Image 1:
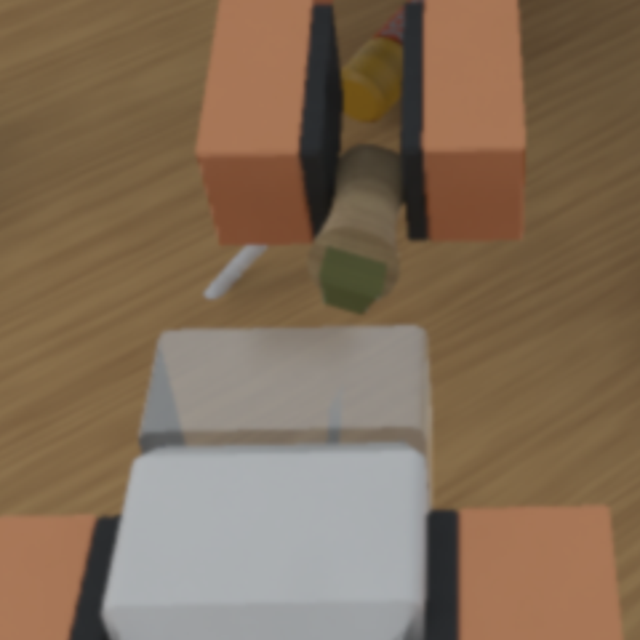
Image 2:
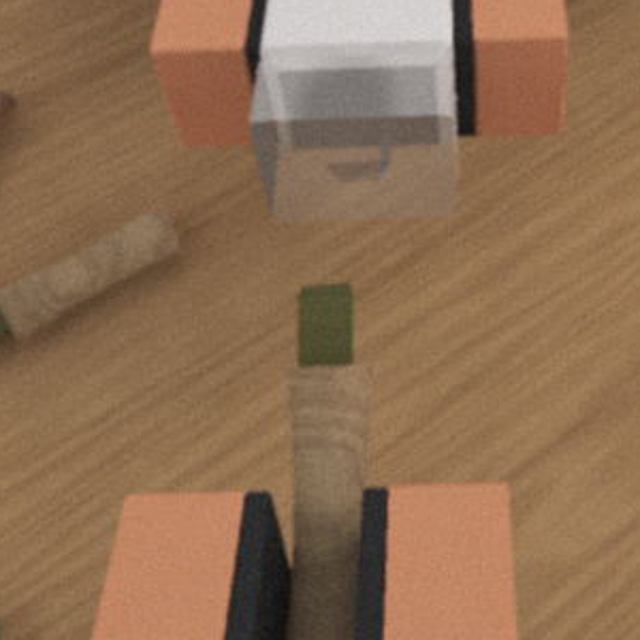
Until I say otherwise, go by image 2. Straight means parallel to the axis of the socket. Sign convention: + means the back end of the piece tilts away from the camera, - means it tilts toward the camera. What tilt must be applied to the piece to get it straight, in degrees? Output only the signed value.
-27

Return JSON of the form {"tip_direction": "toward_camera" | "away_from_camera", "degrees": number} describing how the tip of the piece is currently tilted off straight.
{"tip_direction": "toward_camera", "degrees": 27}

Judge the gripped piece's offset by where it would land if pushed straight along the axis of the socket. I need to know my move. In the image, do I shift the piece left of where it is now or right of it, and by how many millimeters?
Right of it, 2.2 mm

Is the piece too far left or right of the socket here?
left

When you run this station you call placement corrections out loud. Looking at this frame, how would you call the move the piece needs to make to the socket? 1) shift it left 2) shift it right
2

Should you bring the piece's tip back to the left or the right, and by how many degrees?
The right, 4°

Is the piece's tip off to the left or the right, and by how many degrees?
The left, 4°

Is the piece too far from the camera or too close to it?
Too far from the camera, by 3.5 mm.

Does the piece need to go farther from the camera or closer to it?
Closer to the camera, by 3.5 mm.
